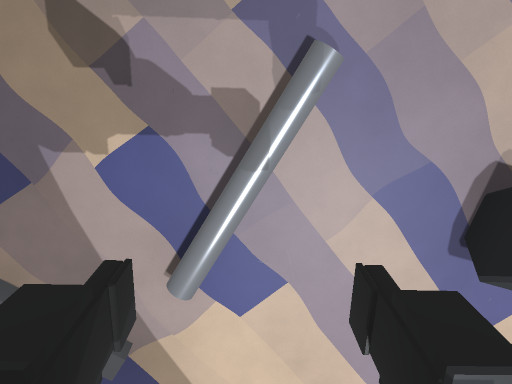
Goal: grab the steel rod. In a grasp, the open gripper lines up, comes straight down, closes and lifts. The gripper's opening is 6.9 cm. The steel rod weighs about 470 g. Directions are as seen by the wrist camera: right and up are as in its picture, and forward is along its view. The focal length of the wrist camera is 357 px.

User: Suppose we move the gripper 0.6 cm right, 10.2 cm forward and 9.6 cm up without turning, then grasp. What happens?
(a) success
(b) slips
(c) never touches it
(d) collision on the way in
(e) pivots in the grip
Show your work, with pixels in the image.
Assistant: Open fingertips: (202, 83) and (316, 86)
Their height above the table: 0.7 cm
Way in: a finger hits the steel rod at (322, 67).
Answer: d

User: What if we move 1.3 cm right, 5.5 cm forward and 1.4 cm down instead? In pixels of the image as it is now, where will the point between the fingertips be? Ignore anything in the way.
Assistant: (275, 288)
